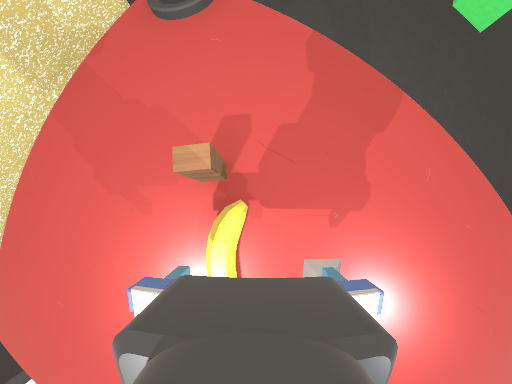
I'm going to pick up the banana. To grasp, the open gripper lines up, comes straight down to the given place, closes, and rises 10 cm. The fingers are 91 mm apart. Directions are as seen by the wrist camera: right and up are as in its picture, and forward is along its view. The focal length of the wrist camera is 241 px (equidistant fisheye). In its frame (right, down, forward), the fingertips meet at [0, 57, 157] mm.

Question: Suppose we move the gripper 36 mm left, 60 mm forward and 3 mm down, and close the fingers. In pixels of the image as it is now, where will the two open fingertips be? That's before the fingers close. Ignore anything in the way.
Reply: [170, 254] and [266, 258]

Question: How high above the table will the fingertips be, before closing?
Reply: 6 mm

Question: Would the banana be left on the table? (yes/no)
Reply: no

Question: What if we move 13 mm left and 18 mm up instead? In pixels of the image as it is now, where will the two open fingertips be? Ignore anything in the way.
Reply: [171, 248] and [304, 251]

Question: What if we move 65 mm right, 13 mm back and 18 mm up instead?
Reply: [287, 255] and [411, 248]

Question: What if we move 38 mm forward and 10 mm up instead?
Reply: [201, 247] and [310, 248]

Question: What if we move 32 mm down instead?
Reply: [193, 314] and [318, 315]

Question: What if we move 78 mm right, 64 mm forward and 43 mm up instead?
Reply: [290, 207] and [378, 207]

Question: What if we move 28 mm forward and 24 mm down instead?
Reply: [200, 290] and [310, 291]

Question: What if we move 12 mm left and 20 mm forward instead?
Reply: [181, 265] and [299, 267]

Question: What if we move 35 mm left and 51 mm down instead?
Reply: [153, 329] and [270, 338]
